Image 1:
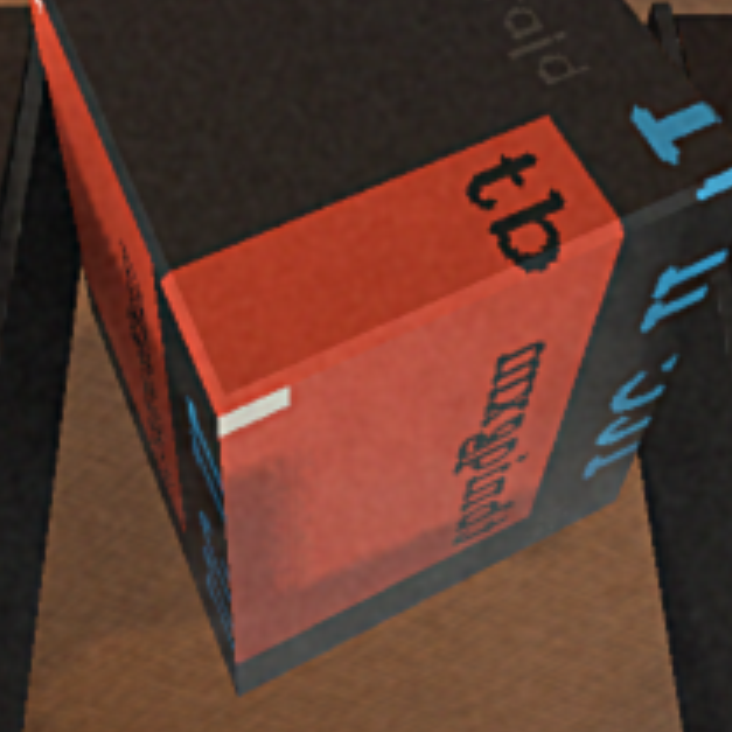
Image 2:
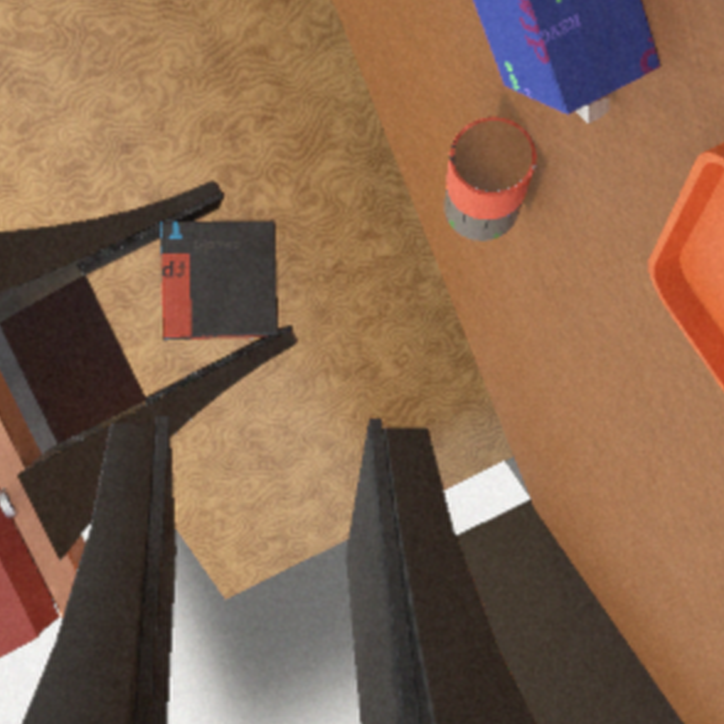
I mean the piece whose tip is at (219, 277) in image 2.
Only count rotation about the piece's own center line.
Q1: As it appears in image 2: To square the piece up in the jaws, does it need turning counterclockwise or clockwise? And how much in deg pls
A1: counterclockwise, 25°

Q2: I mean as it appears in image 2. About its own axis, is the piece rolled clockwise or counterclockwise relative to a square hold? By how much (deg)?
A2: clockwise, 25°

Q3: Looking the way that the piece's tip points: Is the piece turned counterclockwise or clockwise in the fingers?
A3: counterclockwise
